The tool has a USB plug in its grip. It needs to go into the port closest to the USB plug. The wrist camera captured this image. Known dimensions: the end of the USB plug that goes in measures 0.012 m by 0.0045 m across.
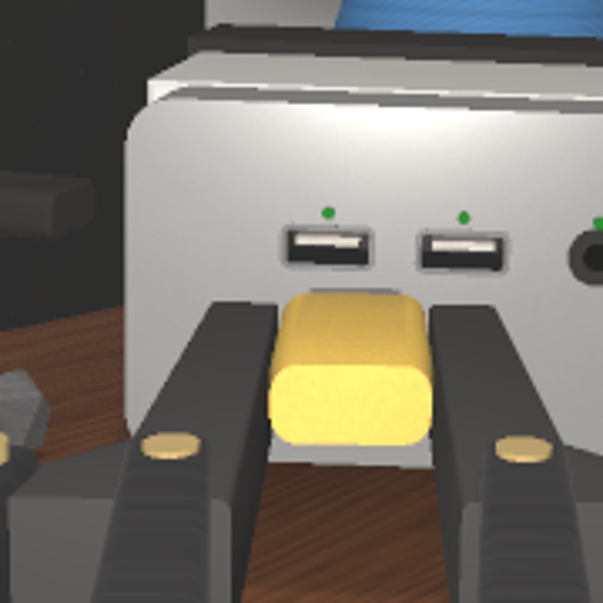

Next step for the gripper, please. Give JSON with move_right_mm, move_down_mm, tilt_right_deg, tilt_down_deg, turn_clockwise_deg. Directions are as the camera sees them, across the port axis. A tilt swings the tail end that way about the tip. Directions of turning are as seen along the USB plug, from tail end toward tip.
{"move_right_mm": -5.8, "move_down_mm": -1.0, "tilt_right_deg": -3, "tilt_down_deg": 0, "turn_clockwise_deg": 1}

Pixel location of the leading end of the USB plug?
(354, 304)

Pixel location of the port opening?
(327, 247)

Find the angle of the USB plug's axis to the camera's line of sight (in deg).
14

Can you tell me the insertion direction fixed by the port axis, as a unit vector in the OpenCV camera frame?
[0.01, -0.17, 0.98]

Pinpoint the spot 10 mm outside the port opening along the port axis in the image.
(322, 262)

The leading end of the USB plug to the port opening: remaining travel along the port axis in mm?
Unclear when looking along the axis: probably 16 to 40 mm. A side view would help.

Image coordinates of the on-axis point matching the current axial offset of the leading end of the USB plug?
(311, 297)

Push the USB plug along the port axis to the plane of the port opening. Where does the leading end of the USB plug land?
(365, 253)
